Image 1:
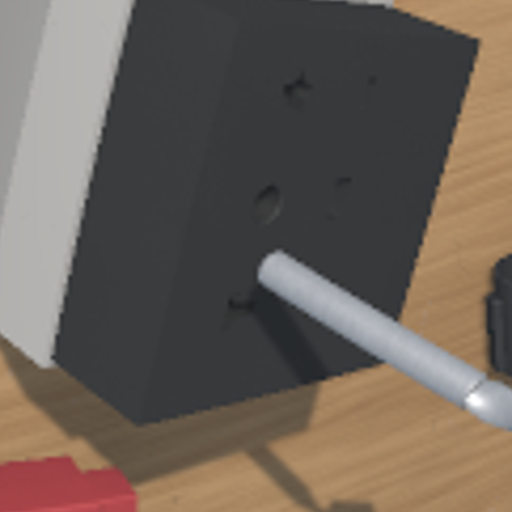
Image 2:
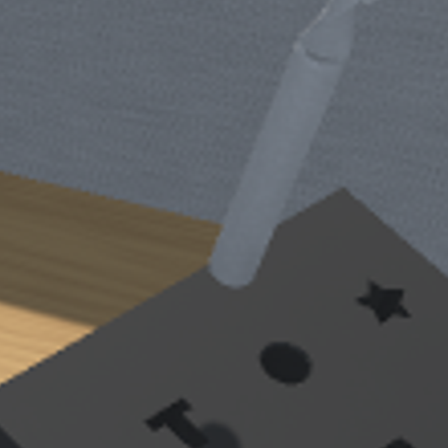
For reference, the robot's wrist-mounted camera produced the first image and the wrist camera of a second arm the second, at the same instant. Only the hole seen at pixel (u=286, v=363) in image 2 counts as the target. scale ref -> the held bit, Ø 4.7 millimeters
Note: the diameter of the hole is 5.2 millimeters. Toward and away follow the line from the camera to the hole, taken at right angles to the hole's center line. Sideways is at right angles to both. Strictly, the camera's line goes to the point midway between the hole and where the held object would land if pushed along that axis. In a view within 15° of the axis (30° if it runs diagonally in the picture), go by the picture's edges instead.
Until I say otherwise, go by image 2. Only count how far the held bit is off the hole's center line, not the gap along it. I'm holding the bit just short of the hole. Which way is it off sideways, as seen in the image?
Left.
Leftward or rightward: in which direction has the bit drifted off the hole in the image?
Leftward
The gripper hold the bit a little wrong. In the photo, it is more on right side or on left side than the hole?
Left side
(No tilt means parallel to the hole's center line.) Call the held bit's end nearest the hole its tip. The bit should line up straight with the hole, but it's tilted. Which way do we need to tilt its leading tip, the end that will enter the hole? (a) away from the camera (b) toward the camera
b
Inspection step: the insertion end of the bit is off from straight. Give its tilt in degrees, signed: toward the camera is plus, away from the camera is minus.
-5°
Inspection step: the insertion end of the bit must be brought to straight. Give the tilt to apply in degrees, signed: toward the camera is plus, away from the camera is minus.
5°
